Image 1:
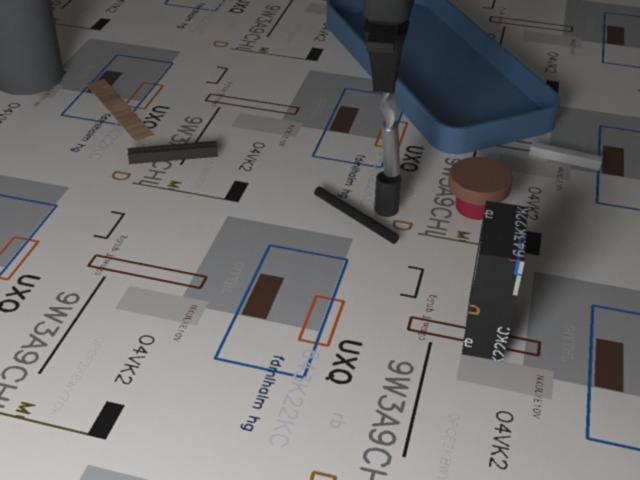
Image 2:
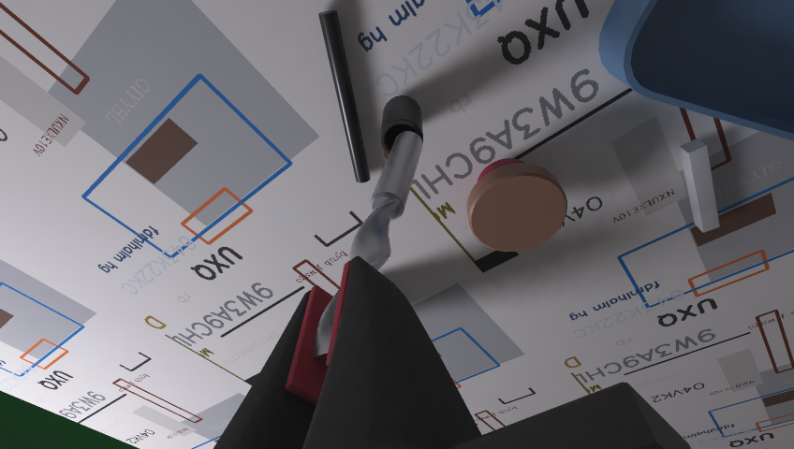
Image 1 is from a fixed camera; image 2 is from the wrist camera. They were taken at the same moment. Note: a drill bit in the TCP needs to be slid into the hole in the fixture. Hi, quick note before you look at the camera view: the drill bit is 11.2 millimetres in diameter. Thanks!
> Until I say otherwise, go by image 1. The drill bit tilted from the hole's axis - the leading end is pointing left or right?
right
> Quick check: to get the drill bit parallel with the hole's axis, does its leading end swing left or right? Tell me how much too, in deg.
left, 5°
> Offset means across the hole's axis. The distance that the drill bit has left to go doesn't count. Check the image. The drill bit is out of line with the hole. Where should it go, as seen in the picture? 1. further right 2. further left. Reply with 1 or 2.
2
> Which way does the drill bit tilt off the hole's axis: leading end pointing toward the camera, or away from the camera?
away
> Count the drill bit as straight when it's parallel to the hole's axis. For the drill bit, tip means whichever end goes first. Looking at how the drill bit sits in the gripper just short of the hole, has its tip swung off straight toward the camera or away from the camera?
Its tip has swung 9° away from the camera.
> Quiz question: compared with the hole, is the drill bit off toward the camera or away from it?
Away from it
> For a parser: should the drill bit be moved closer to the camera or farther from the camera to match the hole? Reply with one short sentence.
It should be moved closer to the camera.
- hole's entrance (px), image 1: [388, 177]
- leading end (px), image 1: [392, 172]
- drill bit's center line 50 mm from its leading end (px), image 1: [389, 117]
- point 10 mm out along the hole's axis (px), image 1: [389, 165]
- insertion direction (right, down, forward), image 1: [-0.01, 0.76, 0.65]
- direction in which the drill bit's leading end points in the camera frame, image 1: [0.10, 0.65, 0.75]
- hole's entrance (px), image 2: [401, 140]
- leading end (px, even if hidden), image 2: [409, 142]
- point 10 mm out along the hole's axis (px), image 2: [401, 151]
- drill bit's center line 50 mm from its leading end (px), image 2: [382, 219]
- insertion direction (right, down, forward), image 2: [0.02, -0.60, 0.80]
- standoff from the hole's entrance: 0.27 cm
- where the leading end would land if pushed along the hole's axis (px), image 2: [409, 139]
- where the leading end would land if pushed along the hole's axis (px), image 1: [392, 175]
